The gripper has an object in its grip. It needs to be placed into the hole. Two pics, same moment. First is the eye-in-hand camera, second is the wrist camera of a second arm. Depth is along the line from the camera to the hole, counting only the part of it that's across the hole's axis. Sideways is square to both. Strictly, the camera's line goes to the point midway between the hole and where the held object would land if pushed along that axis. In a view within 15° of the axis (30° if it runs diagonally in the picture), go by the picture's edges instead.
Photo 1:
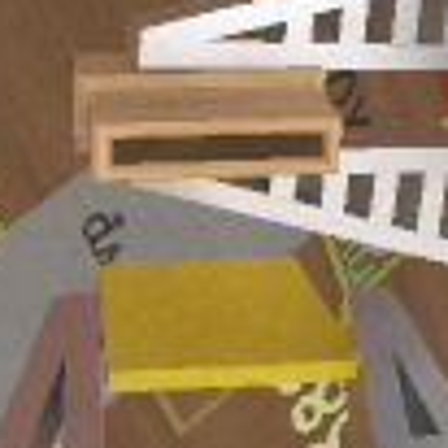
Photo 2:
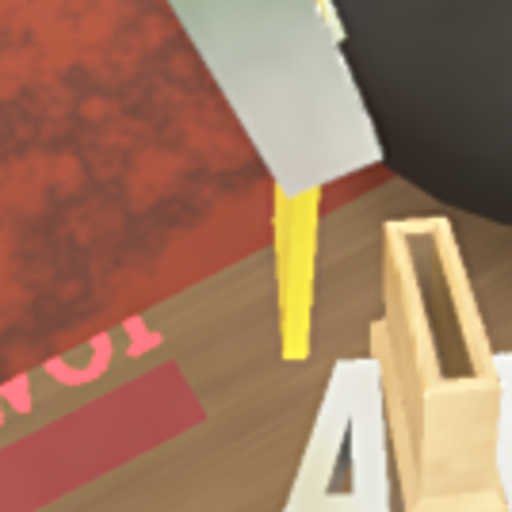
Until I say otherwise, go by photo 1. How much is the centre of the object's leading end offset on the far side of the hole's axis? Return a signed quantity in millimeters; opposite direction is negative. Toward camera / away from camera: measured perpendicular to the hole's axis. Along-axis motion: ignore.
13.0
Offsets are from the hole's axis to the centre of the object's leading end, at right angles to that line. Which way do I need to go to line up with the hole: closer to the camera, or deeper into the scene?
Closer to the camera.
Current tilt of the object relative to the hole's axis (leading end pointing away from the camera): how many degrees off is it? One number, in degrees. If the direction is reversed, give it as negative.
6
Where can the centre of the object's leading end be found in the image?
x=195, y=269
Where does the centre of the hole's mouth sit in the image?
x=219, y=150
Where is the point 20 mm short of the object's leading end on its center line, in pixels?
x=218, y=330
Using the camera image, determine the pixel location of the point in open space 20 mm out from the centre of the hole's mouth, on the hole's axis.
x=248, y=216
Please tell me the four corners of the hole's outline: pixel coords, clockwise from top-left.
x=110, y=140, x=325, y=133, x=324, y=159, x=110, y=167
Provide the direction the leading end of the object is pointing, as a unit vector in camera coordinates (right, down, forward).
[-0.04, -0.16, 0.99]
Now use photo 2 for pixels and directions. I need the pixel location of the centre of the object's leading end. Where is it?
x=288, y=285
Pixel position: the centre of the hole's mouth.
x=437, y=293
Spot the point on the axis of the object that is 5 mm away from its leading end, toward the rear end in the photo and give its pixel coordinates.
x=291, y=243
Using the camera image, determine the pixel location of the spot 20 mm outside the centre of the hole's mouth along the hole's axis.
x=440, y=112
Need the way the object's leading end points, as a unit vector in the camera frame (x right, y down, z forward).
[-0.05, 0.89, 0.46]
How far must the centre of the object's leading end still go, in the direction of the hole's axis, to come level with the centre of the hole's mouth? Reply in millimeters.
0.6 mm
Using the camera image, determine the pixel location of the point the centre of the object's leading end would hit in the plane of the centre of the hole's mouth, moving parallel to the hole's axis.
x=288, y=290
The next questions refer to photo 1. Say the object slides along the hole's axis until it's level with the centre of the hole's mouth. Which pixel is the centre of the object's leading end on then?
x=195, y=266
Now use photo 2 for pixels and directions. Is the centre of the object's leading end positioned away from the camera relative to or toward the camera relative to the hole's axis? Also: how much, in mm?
1.2 mm away
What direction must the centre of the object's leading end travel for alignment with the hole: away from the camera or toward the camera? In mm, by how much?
1.2 mm toward
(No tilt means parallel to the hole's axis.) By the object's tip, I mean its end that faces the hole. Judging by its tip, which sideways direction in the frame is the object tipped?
Left
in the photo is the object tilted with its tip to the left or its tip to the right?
left
